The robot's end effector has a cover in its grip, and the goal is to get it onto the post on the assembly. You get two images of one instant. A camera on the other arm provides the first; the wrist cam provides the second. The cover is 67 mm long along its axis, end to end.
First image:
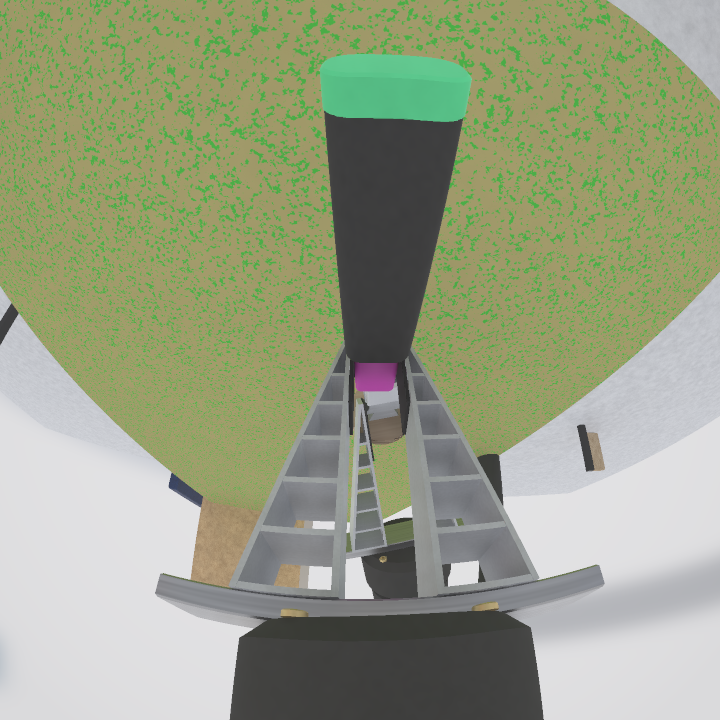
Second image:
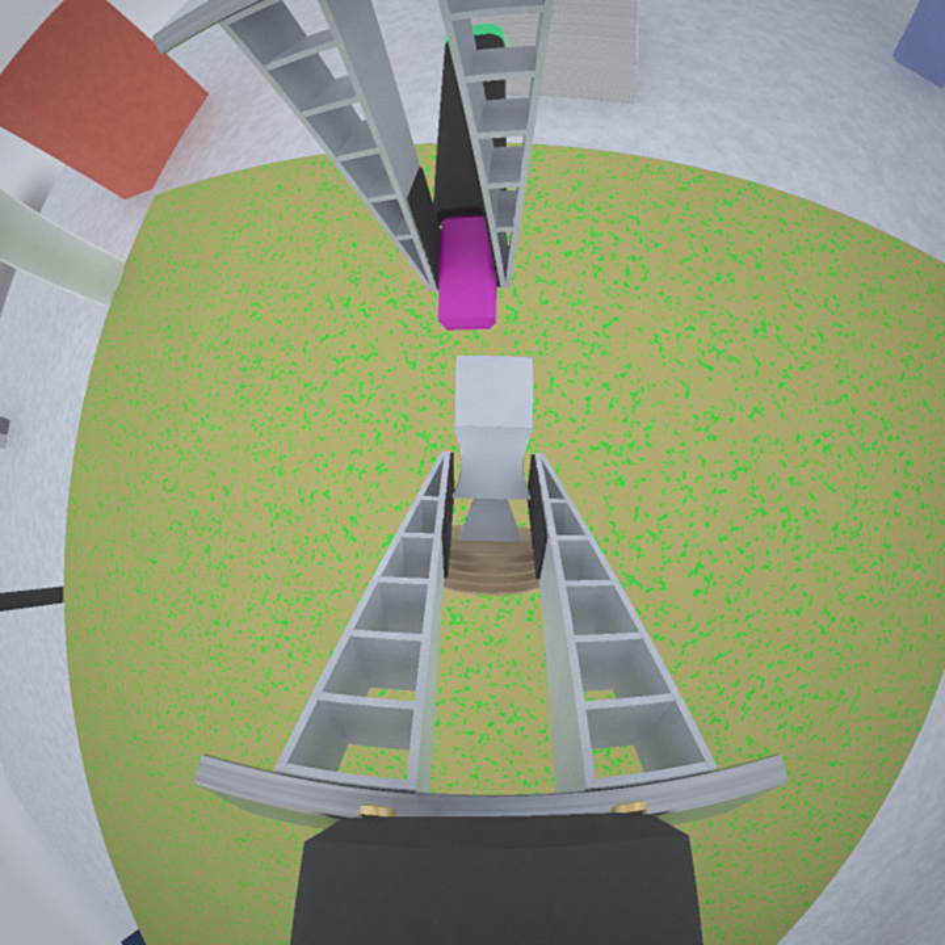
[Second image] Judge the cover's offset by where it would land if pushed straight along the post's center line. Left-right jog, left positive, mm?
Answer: 8 mm
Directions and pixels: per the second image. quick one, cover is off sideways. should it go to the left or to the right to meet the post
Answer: to the left
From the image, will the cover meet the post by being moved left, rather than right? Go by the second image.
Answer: Yes
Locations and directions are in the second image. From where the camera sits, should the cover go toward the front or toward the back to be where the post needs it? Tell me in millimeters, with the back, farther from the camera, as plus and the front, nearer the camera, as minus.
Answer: -7 mm
